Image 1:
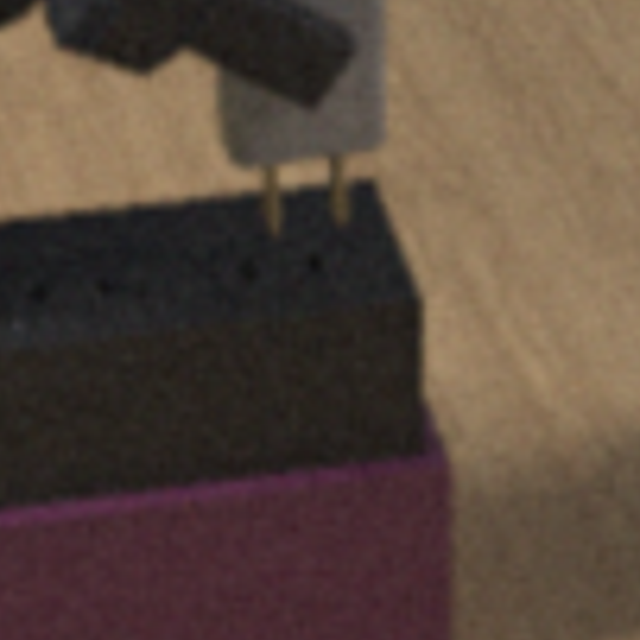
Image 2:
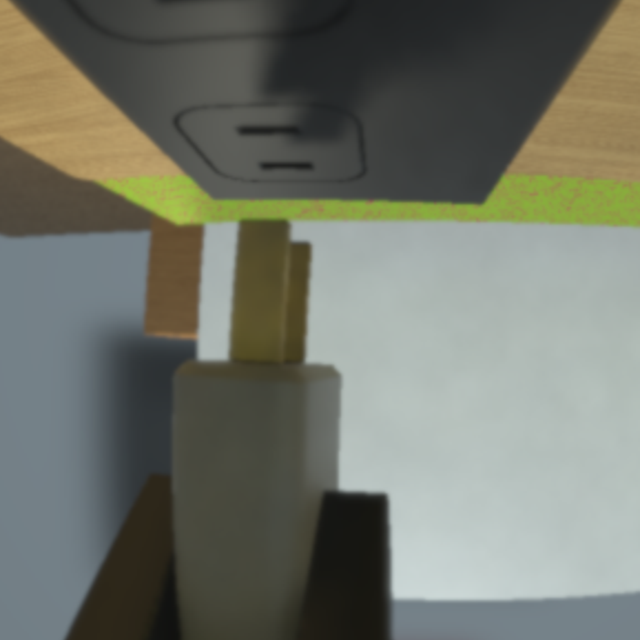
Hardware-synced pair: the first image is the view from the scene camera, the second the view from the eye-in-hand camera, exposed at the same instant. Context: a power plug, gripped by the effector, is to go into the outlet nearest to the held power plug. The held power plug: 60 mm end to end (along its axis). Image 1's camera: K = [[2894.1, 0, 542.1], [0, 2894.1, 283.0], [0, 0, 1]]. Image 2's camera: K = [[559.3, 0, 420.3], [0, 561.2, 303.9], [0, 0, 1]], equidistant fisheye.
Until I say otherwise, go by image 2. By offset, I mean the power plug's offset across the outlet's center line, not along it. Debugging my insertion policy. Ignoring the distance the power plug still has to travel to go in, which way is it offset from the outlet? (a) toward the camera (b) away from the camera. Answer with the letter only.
b

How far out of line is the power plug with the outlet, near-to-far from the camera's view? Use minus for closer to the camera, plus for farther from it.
+5 mm

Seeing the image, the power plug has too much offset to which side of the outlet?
The right

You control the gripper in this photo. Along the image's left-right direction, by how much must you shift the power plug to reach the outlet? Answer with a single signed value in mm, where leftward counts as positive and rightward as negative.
+1 mm

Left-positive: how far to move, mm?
1 mm
